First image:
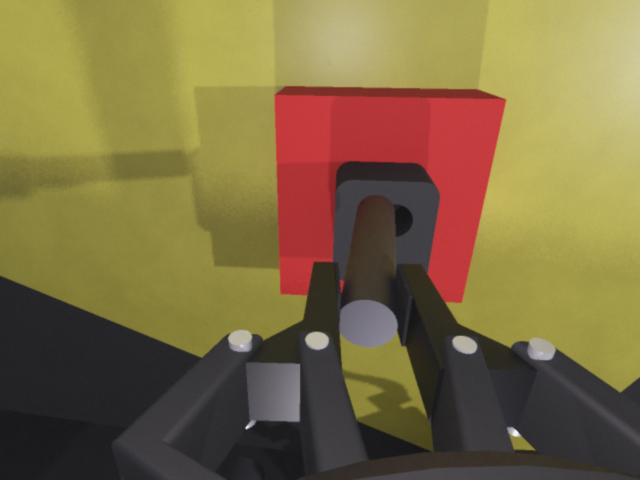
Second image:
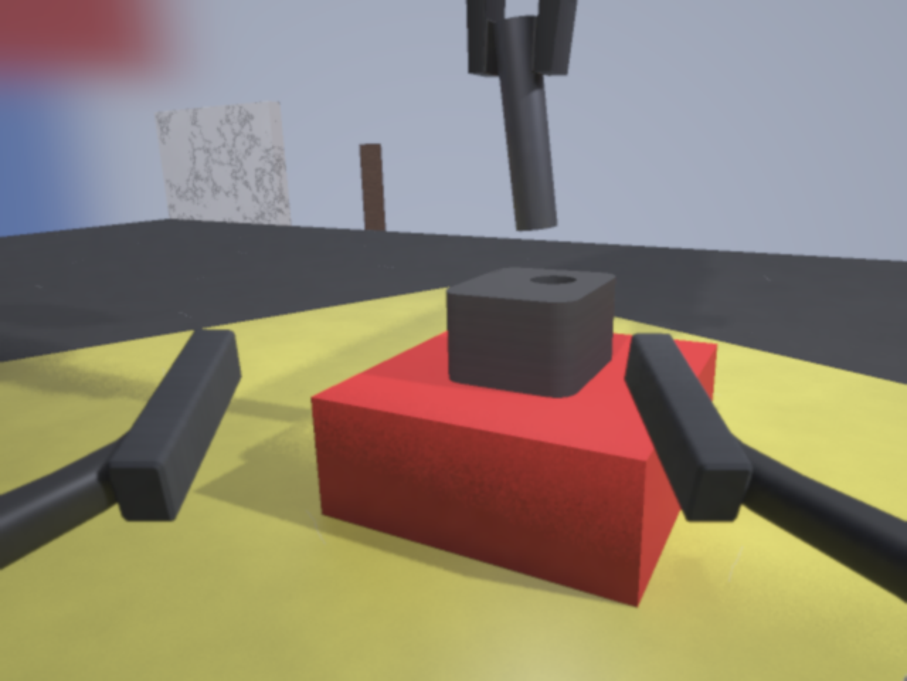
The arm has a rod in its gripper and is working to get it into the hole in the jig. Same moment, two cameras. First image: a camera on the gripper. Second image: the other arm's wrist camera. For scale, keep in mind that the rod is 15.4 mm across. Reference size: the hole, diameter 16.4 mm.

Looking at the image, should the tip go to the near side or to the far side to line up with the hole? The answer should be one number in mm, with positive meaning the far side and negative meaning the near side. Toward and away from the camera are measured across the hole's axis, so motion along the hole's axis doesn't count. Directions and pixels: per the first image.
+13.6
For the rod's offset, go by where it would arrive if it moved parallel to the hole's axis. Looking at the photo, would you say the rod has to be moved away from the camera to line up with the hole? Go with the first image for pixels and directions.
Yes
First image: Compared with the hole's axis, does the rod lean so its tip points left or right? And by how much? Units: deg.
right, 6°
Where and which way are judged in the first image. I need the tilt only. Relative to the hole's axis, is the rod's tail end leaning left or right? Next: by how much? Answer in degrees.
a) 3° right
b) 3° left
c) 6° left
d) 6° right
c
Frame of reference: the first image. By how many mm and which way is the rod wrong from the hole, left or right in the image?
6.9 mm left
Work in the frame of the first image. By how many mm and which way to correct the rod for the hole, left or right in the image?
6.9 mm right
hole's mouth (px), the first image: [394, 221]
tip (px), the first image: [375, 212]
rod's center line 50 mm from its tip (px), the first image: [370, 280]
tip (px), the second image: [536, 228]
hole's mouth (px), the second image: [553, 279]
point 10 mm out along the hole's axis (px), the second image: [553, 251]
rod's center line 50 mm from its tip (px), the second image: [521, 83]
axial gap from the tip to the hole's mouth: 16.5 mm
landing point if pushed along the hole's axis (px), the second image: [536, 272]
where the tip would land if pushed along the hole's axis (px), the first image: [372, 198]
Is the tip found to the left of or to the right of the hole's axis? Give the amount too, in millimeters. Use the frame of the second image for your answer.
left, 6.1 mm
